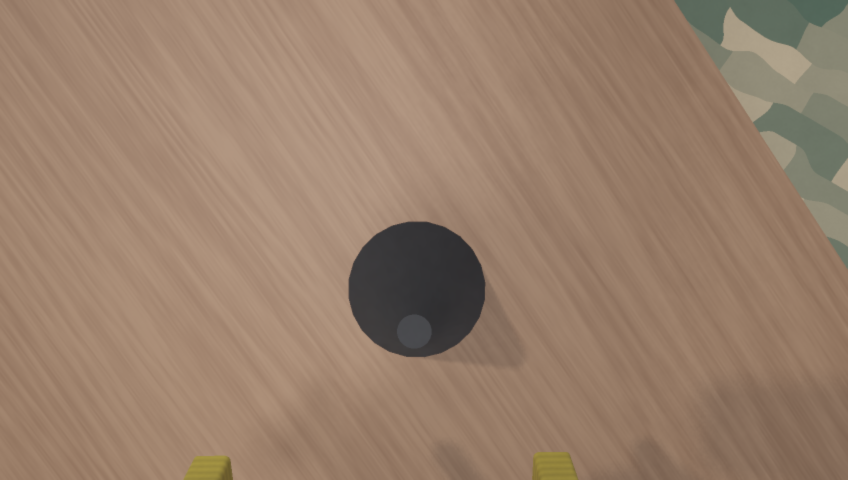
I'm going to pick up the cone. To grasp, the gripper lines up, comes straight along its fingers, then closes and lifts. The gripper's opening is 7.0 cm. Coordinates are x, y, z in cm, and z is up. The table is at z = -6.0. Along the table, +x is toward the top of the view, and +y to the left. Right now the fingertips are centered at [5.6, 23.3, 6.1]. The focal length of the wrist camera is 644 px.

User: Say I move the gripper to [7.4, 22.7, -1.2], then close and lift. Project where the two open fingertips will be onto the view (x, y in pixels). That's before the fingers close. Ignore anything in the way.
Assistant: [310, 329] and [513, 326]

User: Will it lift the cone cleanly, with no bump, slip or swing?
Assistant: Yes
